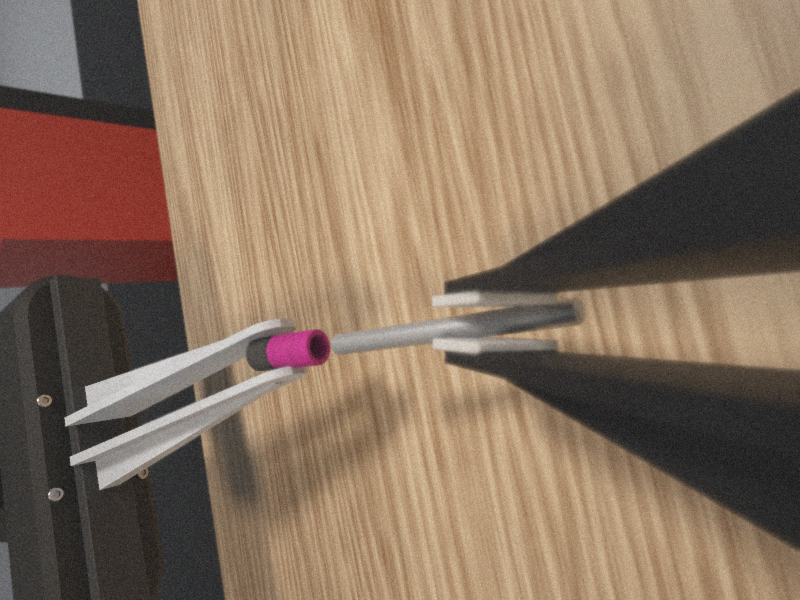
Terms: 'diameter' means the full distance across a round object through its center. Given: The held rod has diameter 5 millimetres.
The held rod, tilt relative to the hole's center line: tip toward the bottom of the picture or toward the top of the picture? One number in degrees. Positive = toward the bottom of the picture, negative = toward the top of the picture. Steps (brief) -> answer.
Tip at (336, 344)
50 mm back along its center line: (540, 316)
If it were straight, that would be at (541, 319)
The difference has a component of 2.8 px toward the top of the picture
At about 5.47 px/mm, that's 2.8 / 5.47 = 0.5 mm
Its back end leans asin(0.5 / 50) = 1° that way, so its tip points toward the bottom of the picture
So: 1
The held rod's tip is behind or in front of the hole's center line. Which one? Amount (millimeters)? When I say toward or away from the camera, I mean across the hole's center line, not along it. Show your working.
Tip at (336, 344), hole at (318, 347)
Gap along the axis ≈ 11.0 mm
Pushed straight in, it lands at (303, 348)
Its miss has a component of 15.7 px toward the viewer
Scale that way ≈ 2.78 px/mm
Offset = 15.7 / 2.78 = 5.6 mm
So: 5.6 mm in front
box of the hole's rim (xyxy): [309, 334, 327, 359]
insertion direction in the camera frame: [-0.82, 0.14, 0.55]
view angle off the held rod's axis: 49 degrees
